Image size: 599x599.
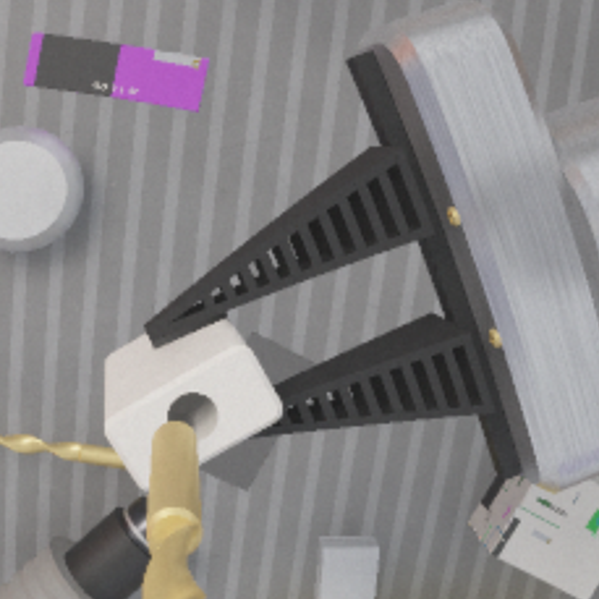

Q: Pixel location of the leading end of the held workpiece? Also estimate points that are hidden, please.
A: (174, 440)
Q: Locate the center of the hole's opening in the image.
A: (192, 417)
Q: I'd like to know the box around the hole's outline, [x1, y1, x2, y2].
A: [167, 392, 218, 441]
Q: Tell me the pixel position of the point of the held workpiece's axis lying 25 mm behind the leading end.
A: (174, 485)
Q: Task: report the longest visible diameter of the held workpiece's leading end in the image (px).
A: 36
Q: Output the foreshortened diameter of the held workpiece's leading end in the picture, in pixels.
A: 33
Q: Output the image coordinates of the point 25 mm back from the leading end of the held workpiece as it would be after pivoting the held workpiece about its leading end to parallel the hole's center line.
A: (182, 477)
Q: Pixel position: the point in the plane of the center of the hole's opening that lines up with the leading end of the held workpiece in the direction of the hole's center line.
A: (169, 419)
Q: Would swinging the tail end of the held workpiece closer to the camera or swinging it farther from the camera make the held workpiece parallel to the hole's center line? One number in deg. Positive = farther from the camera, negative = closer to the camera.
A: -2
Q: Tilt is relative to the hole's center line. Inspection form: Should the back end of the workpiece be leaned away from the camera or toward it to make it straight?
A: The back end should be leaned 2° toward the camera.
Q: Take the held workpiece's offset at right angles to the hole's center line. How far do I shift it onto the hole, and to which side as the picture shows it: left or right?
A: 5.2 mm to the right
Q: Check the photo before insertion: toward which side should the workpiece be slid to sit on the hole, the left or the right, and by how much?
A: The right, 5.2 mm
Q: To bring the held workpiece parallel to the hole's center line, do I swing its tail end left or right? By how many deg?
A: 4 degrees right
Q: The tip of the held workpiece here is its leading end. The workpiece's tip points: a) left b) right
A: b
